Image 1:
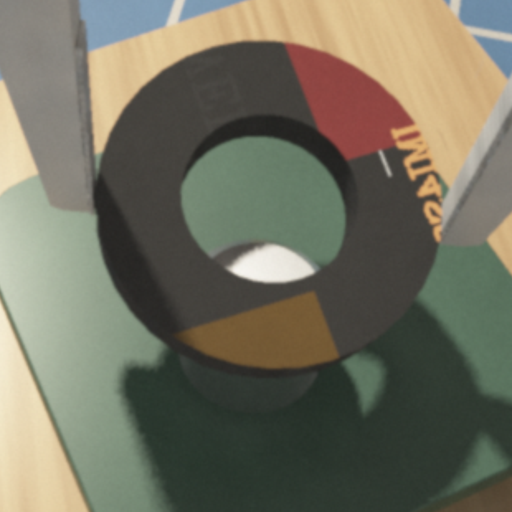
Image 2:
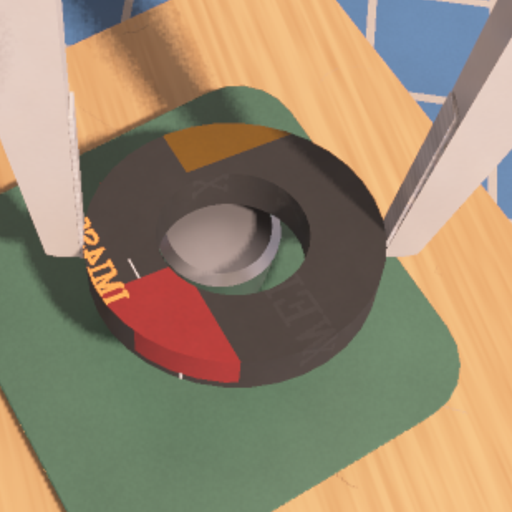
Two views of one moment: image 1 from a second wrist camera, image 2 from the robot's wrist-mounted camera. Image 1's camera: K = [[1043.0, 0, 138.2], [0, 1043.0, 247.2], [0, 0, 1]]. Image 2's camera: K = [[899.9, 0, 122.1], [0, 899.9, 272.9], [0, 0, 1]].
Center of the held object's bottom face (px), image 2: (230, 260)
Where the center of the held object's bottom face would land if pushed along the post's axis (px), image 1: (256, 240)
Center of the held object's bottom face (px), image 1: (261, 214)
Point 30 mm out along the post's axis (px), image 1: (284, 177)
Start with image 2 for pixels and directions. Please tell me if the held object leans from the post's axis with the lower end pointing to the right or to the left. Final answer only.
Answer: Right
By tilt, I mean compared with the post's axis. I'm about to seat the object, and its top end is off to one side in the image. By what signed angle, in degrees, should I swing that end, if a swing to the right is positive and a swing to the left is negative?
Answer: 8°
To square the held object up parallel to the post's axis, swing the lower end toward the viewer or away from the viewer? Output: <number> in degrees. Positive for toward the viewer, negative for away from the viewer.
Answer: -12
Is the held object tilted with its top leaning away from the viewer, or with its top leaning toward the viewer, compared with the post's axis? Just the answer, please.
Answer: Away
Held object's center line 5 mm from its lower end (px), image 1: (266, 203)
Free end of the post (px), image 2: (218, 223)
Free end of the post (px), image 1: (259, 298)
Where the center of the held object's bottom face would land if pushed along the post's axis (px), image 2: (225, 275)
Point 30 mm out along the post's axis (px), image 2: (241, 137)
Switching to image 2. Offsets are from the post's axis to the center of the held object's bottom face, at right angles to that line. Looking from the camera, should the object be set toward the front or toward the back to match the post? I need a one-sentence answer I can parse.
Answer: It should be set toward the back.
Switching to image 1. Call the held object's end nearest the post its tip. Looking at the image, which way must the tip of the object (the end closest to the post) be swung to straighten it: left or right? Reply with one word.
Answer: right
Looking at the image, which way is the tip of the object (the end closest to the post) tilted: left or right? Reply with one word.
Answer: left
